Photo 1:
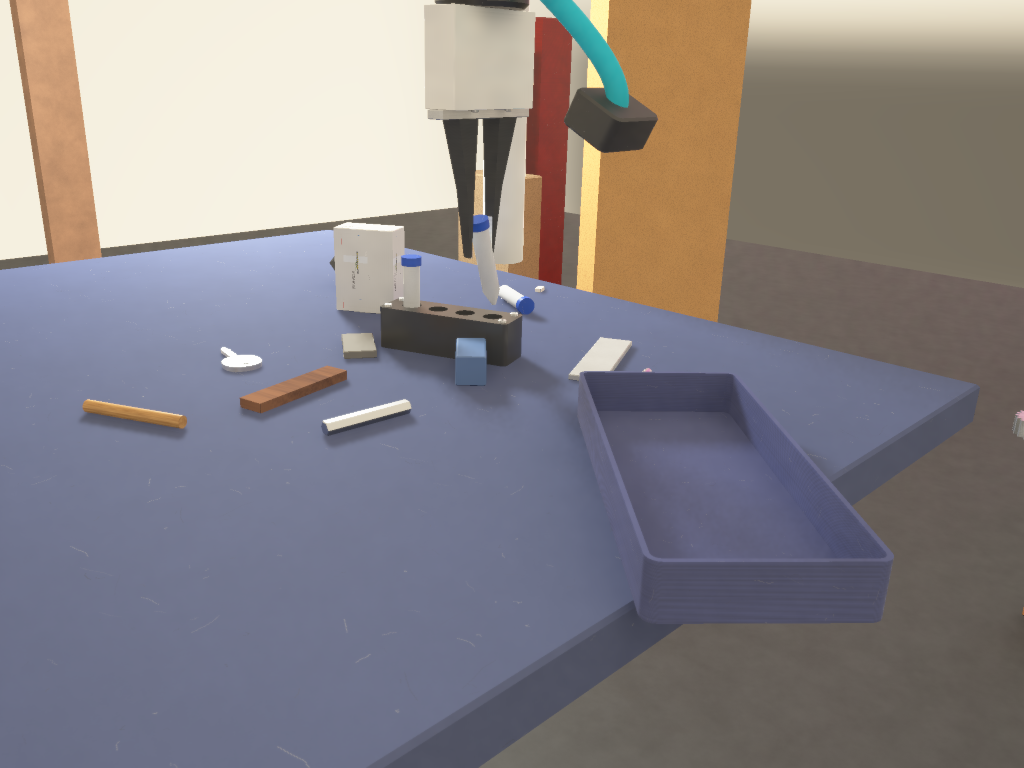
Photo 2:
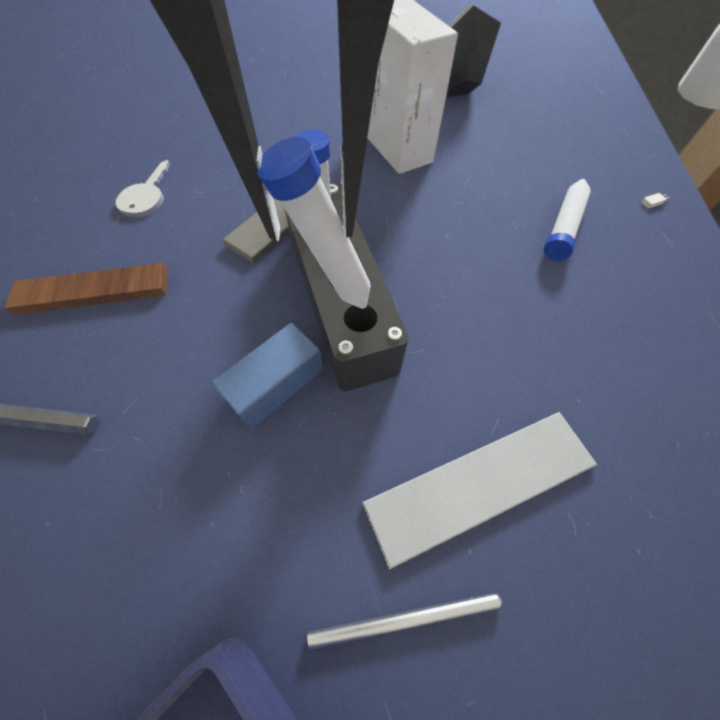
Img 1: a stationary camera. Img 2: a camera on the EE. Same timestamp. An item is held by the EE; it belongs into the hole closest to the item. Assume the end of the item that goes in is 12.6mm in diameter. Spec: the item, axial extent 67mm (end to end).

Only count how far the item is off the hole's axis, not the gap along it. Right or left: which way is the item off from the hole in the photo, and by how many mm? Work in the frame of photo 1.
Right, 0.8 mm
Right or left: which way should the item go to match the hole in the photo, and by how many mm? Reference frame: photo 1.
Left, 0.8 mm
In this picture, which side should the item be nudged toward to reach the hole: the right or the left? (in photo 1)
It should be nudged toward the left.
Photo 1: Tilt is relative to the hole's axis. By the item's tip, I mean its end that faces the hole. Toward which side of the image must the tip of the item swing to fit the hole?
Left
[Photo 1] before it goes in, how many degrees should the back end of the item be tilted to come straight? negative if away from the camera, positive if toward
-15°
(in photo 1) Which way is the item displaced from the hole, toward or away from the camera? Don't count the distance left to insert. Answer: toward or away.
away
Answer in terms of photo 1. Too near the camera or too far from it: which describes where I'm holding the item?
Too far from it.
